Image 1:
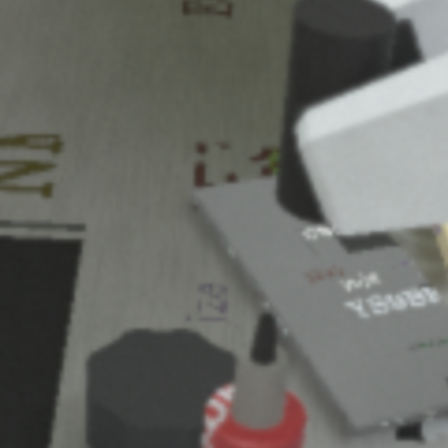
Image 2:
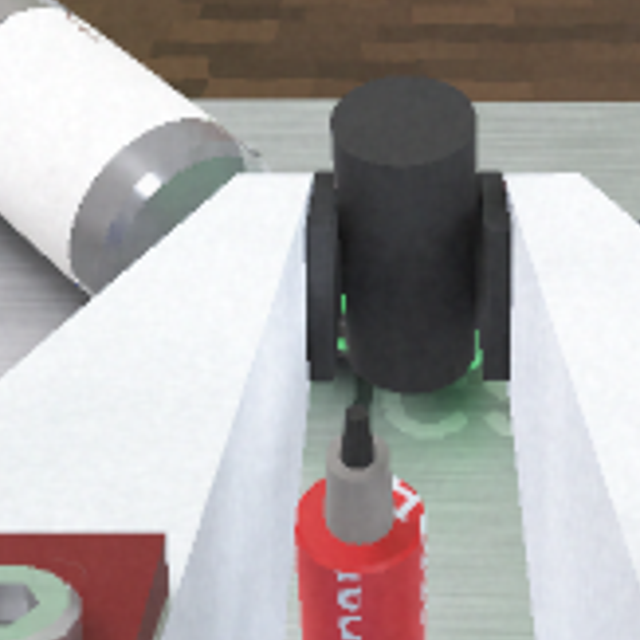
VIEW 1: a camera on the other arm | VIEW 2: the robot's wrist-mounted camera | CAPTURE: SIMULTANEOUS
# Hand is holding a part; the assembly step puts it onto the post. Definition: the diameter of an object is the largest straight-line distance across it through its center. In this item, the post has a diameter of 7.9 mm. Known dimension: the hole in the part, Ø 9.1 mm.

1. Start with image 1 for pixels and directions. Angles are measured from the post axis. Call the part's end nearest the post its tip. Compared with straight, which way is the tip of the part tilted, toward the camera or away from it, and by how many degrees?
Away from the camera, 2°

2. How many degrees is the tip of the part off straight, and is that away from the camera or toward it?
2°, away from the camera

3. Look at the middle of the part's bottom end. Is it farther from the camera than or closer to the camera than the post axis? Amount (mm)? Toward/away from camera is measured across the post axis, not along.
7 mm farther

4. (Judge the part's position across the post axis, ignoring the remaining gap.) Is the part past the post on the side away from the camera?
Yes
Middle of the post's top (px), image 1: [267, 317]
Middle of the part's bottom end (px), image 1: [321, 199]
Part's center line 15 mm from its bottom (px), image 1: [333, 103]
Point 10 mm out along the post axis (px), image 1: [273, 258]
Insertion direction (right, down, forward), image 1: [-0.07, 0.71, 0.70]
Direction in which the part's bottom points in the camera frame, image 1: [-0.06, 0.69, 0.72]
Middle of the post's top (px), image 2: [356, 412]
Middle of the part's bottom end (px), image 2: [412, 347]
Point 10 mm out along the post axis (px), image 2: [354, 346]
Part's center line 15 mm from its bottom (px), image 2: [407, 232]
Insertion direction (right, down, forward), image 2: [0.01, 0.77, 0.64]
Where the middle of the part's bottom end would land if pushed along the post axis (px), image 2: [412, 457]
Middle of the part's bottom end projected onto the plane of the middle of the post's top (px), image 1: [309, 294]

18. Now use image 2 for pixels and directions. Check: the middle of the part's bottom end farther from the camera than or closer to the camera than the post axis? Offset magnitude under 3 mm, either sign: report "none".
Closer

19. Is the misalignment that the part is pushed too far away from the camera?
No
